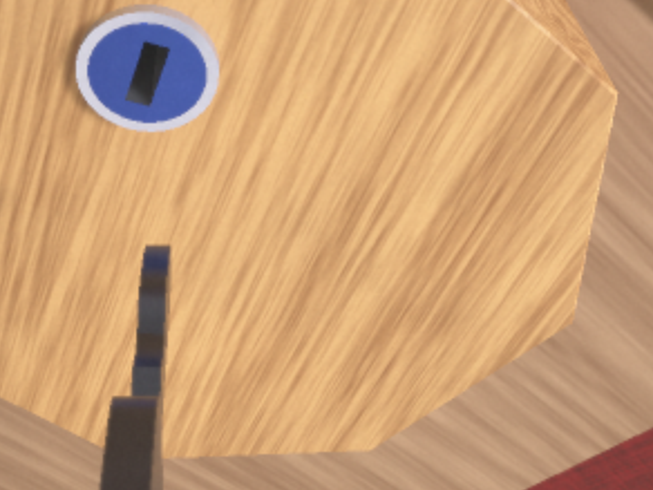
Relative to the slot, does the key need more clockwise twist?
Yes.

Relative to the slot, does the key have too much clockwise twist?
No.

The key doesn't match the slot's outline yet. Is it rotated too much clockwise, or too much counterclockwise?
It's rotated too much counterclockwise.

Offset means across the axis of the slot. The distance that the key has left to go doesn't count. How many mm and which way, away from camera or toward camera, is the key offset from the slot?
11.1 mm away from the camera.

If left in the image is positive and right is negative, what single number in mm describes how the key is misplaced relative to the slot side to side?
-3.4 mm

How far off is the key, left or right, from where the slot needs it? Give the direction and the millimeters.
3.4 mm right
